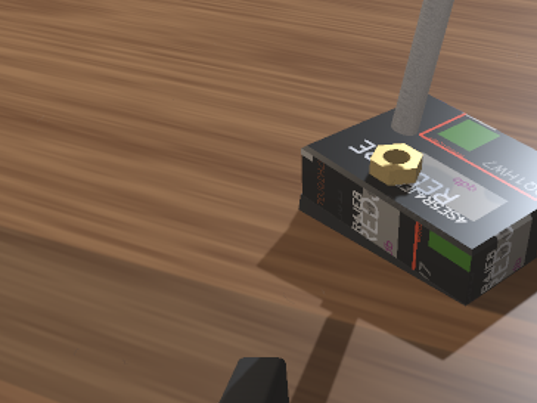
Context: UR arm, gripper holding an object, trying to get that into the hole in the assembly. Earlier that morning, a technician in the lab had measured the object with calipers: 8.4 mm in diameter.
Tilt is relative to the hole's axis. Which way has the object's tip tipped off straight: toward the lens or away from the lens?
Toward the lens, by 4°.
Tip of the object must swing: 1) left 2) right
2
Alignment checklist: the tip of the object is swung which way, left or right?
left
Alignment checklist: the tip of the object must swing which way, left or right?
right
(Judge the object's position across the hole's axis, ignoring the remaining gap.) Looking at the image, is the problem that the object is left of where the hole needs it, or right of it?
It's right of it.
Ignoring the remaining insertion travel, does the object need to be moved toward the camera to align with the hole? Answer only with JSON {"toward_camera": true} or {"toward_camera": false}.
{"toward_camera": true}
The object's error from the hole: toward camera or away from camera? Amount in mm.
Away from camera, 3 mm.
